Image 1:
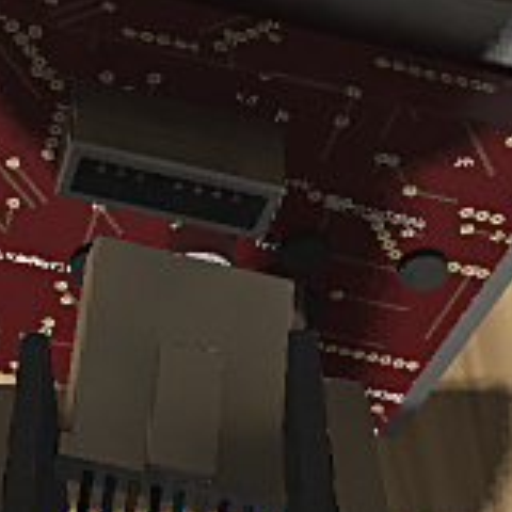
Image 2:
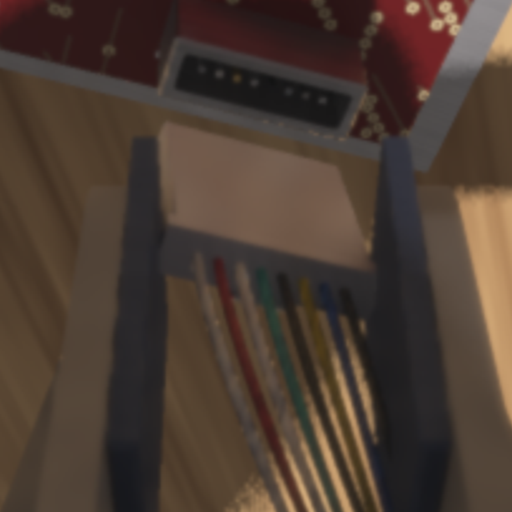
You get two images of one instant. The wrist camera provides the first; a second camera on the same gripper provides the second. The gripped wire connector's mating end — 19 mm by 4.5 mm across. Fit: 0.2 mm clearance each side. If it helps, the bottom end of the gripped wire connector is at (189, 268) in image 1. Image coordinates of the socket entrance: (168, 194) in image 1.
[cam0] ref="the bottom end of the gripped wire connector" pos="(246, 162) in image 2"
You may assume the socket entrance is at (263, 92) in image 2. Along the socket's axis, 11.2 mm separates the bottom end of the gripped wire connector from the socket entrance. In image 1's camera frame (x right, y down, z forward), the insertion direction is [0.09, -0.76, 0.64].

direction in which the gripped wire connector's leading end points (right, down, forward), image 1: [0.14, -0.86, 0.49]

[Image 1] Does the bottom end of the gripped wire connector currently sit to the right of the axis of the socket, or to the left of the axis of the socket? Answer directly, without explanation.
right

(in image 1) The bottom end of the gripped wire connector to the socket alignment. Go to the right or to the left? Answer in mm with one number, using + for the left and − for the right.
+2.2
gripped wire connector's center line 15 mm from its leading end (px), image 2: (262, 232)

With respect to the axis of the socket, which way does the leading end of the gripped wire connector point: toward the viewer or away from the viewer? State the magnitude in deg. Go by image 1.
toward, 10 degrees
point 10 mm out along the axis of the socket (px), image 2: (267, 146)
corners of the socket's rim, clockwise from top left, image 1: (80, 156), (269, 197), (253, 231), (69, 190)
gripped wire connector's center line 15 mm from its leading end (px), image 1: (175, 410)

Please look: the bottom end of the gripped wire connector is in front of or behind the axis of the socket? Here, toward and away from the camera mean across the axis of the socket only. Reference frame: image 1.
in front

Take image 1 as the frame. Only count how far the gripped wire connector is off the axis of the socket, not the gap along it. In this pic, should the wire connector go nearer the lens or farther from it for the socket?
Farther
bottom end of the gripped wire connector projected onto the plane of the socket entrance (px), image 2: (242, 101)

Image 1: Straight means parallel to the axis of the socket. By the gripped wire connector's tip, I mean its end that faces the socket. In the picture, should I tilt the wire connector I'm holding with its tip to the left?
Yes

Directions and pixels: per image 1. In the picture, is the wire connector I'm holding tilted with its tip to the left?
No
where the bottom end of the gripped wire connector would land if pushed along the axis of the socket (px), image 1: (191, 186)
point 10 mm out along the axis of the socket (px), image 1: (166, 266)

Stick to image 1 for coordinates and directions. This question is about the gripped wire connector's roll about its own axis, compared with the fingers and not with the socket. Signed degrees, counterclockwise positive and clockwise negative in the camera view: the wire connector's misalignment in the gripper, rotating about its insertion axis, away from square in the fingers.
-18°
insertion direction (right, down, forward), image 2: [-0.03, -0.66, 0.75]

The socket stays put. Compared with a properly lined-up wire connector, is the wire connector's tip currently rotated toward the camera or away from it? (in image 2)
The tip is rotated 10° away from the camera.

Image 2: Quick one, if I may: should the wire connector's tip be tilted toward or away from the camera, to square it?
Toward

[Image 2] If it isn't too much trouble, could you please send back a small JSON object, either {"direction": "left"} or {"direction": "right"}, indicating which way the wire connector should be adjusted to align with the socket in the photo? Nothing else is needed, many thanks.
{"direction": "right"}

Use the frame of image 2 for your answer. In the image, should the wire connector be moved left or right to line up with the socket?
Right
